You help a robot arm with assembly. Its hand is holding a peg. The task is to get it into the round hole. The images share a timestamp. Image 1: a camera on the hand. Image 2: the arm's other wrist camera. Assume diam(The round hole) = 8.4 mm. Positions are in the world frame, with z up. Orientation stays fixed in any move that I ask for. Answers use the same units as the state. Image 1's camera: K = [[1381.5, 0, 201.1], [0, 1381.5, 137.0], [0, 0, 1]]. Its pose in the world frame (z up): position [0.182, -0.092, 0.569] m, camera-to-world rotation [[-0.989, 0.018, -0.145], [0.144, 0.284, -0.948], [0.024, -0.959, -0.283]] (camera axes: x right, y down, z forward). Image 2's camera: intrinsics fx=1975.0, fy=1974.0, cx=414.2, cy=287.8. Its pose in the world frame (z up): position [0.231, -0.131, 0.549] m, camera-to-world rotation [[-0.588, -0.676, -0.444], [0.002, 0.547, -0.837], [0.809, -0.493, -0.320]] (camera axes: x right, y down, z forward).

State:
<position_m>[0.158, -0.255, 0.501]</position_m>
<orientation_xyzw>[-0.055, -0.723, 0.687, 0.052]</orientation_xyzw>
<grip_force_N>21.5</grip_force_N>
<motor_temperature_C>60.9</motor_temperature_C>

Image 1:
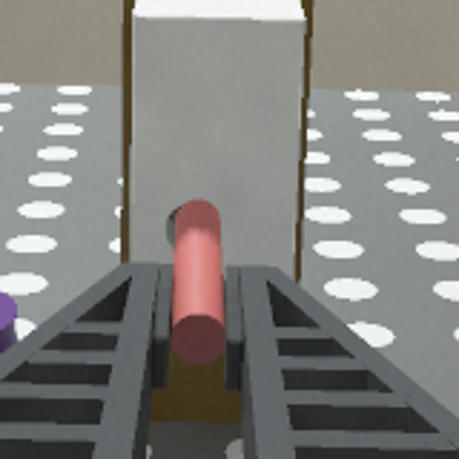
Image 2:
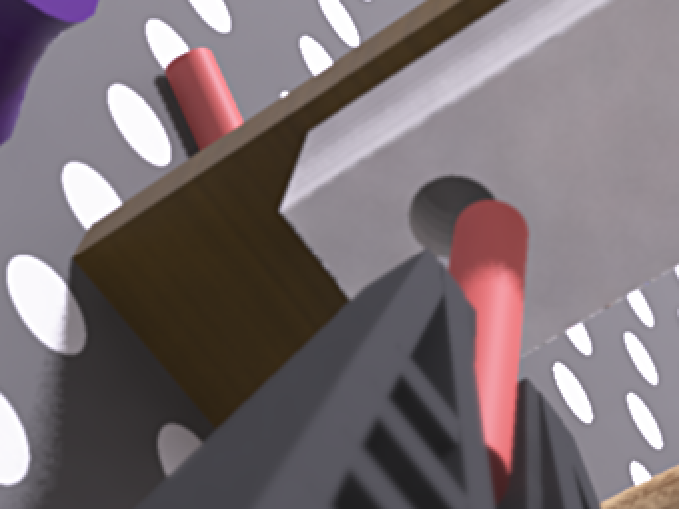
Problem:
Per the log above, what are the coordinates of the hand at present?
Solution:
[0.158, -0.255, 0.501]
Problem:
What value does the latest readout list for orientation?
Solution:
[-0.055, -0.723, 0.687, 0.052]
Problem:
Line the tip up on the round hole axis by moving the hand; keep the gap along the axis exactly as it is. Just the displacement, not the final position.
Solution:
[0.001, 0.000, -0.004]
